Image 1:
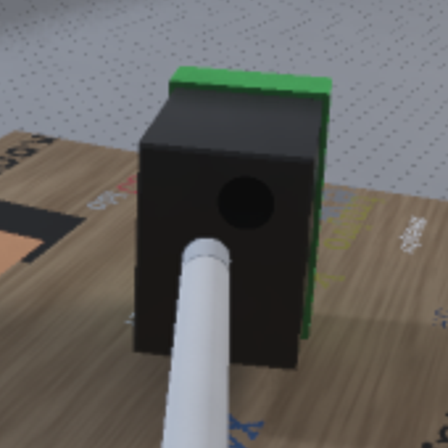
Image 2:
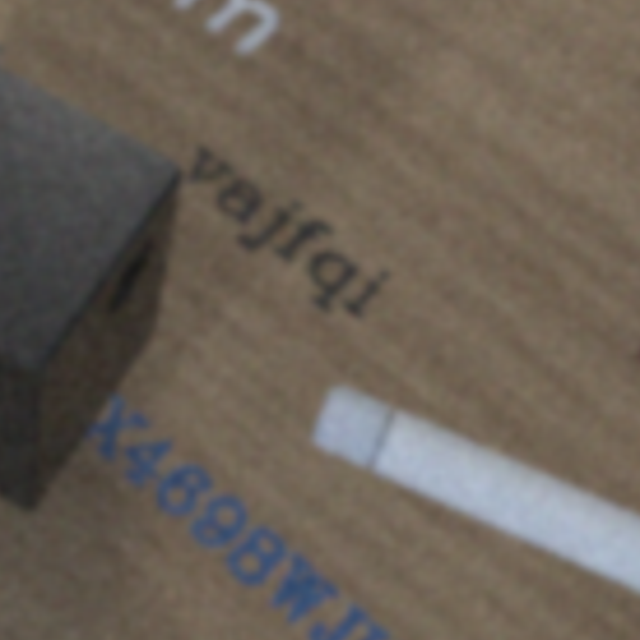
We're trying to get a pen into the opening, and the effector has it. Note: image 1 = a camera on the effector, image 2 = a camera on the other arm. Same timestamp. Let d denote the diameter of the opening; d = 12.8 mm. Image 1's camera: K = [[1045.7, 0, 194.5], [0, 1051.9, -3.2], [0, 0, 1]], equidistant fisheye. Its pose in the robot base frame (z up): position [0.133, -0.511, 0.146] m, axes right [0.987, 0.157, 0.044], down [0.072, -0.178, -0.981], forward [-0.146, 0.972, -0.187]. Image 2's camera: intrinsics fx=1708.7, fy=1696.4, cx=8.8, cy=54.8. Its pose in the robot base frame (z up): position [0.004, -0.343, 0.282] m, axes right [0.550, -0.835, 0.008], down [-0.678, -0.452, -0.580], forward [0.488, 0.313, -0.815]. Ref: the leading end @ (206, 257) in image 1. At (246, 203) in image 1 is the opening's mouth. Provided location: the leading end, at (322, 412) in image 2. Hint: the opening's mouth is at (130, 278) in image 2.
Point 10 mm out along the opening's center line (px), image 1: (240, 220)
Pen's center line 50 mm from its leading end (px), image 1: (197, 398)
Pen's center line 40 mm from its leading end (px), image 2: (605, 538)
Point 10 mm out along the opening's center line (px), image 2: (189, 312)
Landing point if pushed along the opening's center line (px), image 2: (116, 293)
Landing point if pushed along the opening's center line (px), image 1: (228, 195)
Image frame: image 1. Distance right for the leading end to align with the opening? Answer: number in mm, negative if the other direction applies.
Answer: 4.2
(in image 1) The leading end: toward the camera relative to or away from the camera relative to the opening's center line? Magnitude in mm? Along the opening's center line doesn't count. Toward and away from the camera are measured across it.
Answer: Toward, 0.5 mm
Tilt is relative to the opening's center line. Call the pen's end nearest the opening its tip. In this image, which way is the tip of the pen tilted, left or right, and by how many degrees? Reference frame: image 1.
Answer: Left, 7 degrees
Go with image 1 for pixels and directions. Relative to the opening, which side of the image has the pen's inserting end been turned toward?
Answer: Left
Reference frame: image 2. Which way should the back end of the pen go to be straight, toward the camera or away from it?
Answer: Toward the camera, by 3°.
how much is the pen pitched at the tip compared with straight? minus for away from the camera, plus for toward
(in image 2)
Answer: +3°
